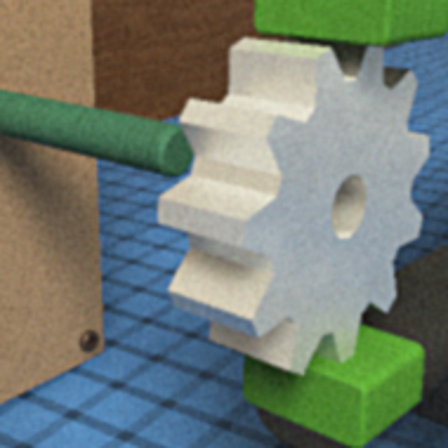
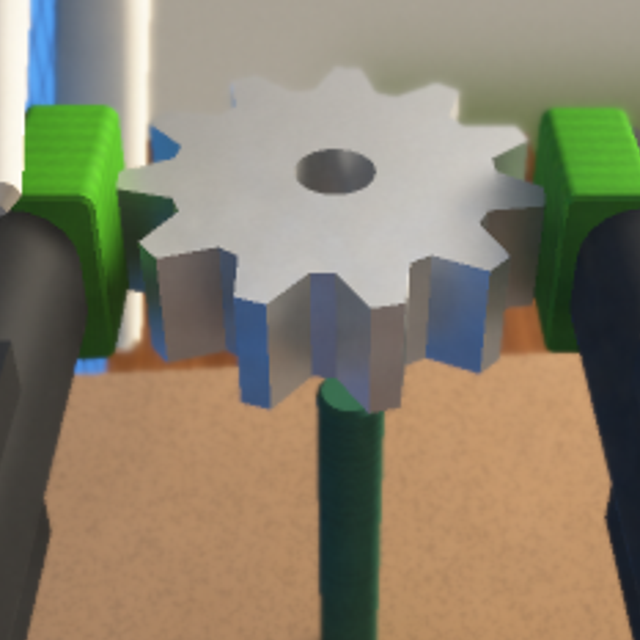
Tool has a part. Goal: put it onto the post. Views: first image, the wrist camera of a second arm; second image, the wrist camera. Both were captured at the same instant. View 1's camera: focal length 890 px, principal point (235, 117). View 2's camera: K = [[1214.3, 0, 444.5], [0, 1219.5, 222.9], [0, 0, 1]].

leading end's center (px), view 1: (268, 187)
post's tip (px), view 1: (179, 152)
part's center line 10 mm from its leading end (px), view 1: (320, 199)
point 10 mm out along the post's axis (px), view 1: (224, 162)
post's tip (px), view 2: (350, 390)
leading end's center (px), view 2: (335, 271)
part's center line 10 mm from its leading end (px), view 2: (335, 206)
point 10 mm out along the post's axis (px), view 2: (351, 334)
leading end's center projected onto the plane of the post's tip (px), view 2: (335, 385)
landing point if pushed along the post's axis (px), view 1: (176, 165)

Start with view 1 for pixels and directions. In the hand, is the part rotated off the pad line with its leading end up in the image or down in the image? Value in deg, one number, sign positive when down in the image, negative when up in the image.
0.0

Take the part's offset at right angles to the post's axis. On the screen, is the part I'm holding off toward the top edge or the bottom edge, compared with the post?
bottom

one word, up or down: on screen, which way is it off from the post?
down
